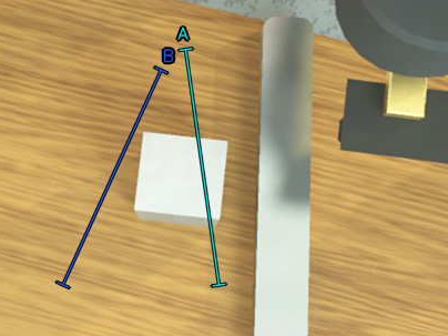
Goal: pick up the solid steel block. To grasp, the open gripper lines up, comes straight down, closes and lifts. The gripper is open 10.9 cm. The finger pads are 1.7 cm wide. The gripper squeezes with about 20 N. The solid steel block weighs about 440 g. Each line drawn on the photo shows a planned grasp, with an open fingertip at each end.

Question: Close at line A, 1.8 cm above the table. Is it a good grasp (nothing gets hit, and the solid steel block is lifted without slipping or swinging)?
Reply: Yes
